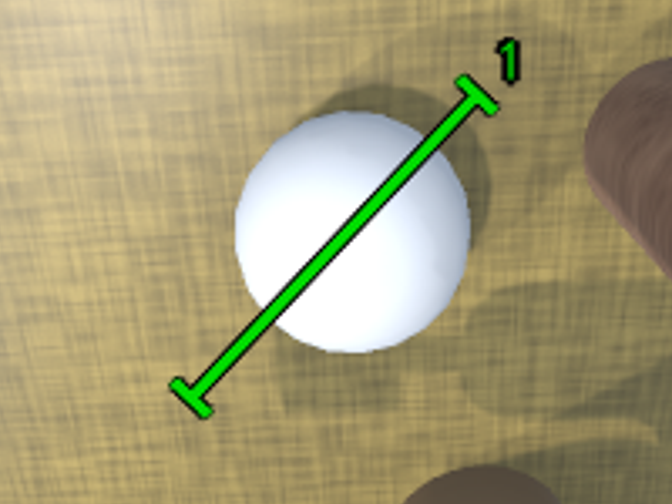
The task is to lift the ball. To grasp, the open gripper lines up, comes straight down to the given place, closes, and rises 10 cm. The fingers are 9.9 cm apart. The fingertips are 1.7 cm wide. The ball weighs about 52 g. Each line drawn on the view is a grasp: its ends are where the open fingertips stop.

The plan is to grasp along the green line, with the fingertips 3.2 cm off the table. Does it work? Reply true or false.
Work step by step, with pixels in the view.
Open fingertips: [191, 398] and [477, 95]
Way in: clear.
The fingers overlap it by 2.3 cm from their tips.
Width at the pads: 5.3 cm
Once gripped, the pads press on it about 10° from head-on.
Weight: about 52 g
Center of mass: [352, 235], 0.2 cm horizontally from the middle of where it's gripped
The pads can hold that.
Answer: true
